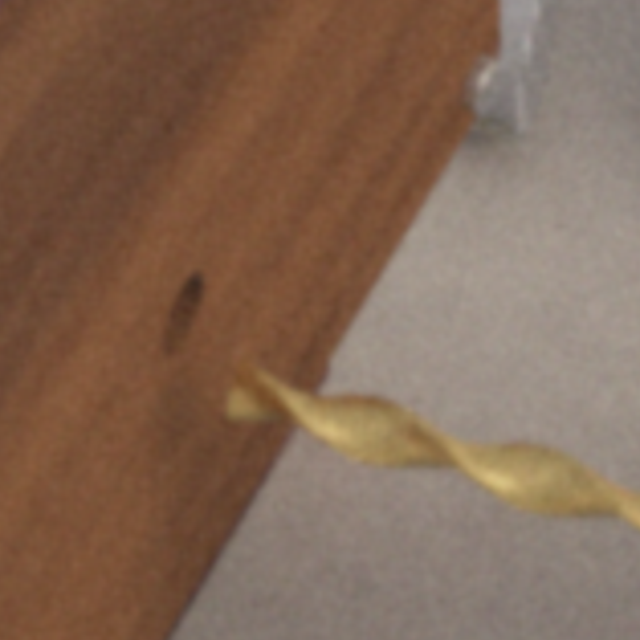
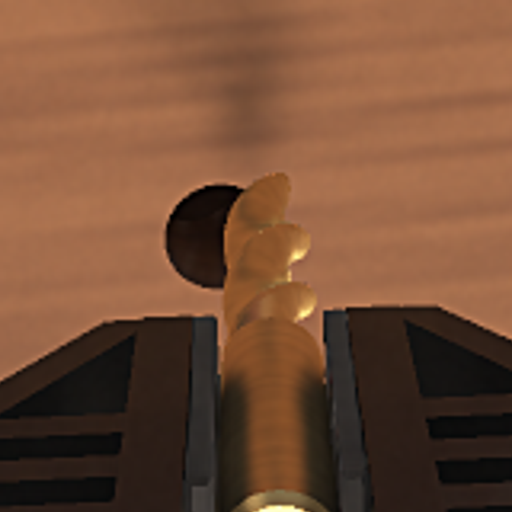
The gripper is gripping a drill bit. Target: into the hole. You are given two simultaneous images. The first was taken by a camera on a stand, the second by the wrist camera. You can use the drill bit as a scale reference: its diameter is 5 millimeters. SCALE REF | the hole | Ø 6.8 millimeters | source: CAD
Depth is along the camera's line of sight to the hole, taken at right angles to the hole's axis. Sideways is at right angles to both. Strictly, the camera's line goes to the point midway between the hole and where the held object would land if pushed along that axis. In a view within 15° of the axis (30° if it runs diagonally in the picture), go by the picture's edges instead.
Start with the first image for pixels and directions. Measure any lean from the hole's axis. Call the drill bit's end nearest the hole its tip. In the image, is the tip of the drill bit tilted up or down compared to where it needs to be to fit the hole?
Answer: down
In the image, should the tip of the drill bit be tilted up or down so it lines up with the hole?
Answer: up
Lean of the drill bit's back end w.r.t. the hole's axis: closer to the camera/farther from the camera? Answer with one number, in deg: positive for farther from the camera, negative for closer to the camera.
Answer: 8
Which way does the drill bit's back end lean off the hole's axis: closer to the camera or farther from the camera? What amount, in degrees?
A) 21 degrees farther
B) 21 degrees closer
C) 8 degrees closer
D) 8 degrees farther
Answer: D
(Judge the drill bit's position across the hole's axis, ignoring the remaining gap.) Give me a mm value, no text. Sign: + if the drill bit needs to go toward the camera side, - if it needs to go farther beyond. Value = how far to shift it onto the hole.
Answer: 1.4
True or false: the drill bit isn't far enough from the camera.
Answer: False
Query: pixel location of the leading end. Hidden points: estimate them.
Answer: (235, 389)
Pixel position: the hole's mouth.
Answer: (183, 315)
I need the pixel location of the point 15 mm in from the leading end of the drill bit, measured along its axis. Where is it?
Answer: (431, 447)
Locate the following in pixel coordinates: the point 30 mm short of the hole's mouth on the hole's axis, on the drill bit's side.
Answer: (560, 459)
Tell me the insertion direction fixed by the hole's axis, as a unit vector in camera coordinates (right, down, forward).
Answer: [-0.91, -0.33, 0.27]
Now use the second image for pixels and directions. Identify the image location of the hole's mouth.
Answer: (219, 237)
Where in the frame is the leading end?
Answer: (265, 209)
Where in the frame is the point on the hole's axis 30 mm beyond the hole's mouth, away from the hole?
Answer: (297, 410)
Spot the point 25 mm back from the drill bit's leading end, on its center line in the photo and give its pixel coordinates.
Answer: (270, 324)
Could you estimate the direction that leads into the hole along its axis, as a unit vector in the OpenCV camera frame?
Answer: [-0.14, -0.31, 0.94]
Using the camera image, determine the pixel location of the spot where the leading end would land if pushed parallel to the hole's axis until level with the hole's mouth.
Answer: (252, 184)
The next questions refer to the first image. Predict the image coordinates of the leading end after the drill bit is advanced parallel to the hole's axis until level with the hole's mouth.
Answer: (170, 364)
